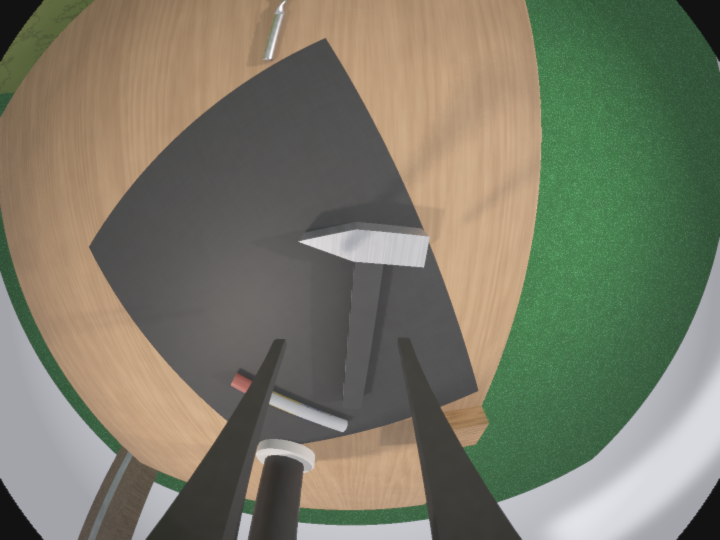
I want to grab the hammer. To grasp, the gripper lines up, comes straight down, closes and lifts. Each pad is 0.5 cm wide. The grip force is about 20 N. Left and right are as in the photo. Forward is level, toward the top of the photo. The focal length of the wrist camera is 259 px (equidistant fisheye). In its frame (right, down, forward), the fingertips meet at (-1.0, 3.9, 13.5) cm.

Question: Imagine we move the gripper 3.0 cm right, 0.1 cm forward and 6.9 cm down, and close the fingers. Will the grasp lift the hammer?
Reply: Yes

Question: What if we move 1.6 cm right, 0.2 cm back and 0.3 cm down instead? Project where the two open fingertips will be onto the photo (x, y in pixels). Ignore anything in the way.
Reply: (315, 342) and (424, 339)

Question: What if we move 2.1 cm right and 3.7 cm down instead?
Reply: (329, 307) and (420, 304)
